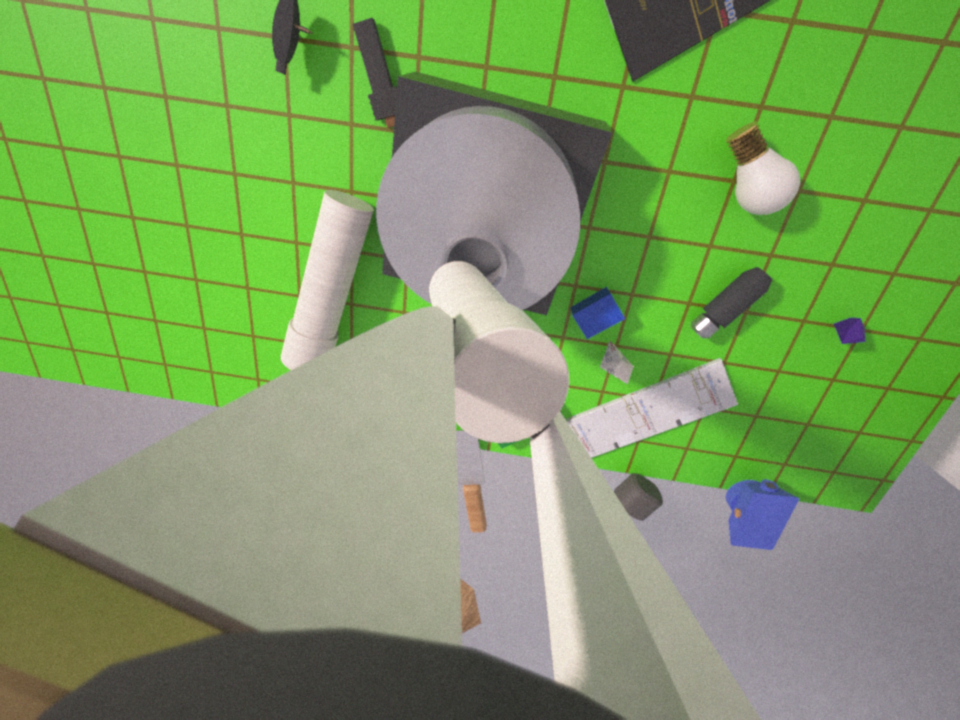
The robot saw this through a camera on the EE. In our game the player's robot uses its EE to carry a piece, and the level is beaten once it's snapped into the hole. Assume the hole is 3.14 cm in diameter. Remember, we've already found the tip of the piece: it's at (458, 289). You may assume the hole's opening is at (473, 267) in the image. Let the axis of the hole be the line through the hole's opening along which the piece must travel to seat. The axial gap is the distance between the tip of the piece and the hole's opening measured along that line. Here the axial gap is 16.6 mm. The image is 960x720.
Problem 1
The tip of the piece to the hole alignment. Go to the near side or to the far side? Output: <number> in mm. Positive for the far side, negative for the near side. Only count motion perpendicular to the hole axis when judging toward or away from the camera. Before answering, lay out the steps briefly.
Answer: Tip at (458, 289), hole at (473, 267)
Gap along the axis ≈ 16.6 mm
Pushed straight in, it lands at (462, 276)
Its miss has a component of 12.9 px to the far side
Scale that way ≈ 1.59 px/mm
Offset = 12.9 / 1.59 = 8.1 mm
Answer: -8.1
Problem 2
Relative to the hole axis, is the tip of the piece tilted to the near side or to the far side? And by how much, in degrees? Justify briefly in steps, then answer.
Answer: Tip at (458, 289)
50 mm back along its center line: (470, 314)
If it were straight, that would be at (439, 340)
The difference has a component of 30.2 px to the near side
At about 1.85 px/mm, that's 30.2 / 1.85 = 16.3 mm
Its back end leans asin(16.3 / 50) = 19° that way, so its tip points to the far side
Answer: Far side, 19°
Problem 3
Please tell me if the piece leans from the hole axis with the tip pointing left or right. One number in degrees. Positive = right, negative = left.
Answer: -10
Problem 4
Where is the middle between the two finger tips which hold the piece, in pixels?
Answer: (491, 361)
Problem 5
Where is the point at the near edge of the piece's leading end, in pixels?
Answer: (465, 262)
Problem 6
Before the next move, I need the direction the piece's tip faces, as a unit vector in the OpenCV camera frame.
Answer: [-0.16, -0.36, 0.92]
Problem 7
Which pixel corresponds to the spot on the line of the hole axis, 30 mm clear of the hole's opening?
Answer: (465, 291)
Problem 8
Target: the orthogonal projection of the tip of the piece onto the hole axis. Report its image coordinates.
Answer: (469, 279)
